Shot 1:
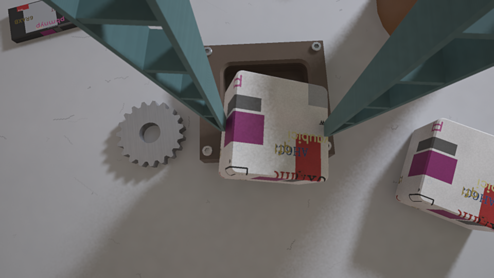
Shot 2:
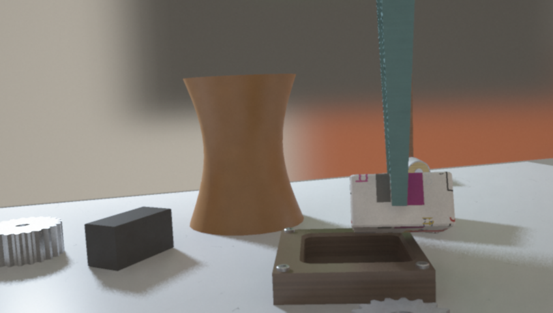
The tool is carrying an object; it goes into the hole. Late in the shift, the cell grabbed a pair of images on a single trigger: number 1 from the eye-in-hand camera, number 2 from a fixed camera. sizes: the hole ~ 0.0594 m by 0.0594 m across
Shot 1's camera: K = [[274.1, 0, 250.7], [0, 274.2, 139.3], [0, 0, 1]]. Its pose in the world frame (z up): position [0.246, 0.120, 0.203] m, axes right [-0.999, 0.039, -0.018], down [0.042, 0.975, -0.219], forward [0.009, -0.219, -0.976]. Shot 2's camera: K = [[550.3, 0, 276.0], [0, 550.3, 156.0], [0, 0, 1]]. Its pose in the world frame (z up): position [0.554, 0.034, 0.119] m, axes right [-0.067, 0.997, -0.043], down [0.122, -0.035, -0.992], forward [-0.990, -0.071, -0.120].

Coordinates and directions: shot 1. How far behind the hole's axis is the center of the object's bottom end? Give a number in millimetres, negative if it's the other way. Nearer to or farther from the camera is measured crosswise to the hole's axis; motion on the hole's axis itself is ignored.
-26.7

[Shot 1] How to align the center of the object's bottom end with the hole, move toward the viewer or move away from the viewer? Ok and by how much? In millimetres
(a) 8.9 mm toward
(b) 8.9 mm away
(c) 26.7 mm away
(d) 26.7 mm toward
c

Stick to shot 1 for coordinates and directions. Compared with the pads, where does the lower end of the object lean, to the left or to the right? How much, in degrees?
Left, 19°

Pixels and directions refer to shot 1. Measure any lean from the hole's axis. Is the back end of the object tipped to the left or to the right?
right

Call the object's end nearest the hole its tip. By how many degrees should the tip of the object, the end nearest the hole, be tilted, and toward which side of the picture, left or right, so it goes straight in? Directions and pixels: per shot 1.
18° to the right

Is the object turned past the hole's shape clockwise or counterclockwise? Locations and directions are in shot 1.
clockwise

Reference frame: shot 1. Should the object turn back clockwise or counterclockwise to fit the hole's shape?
counterclockwise
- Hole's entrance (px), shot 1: (267, 102)
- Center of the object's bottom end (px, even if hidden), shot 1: (264, 137)
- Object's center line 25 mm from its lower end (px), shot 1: (280, 127)
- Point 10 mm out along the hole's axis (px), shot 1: (267, 97)
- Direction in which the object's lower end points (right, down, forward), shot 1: [-0.30, 0.21, 0.93]
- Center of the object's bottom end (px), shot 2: (400, 229)
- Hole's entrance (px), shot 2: (354, 246)
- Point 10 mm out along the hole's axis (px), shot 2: (353, 229)
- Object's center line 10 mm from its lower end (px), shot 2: (399, 212)
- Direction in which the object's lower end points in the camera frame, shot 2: [0.00, 0.98, -0.20]
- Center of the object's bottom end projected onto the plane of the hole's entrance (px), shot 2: (400, 246)
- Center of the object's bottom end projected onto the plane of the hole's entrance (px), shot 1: (264, 140)
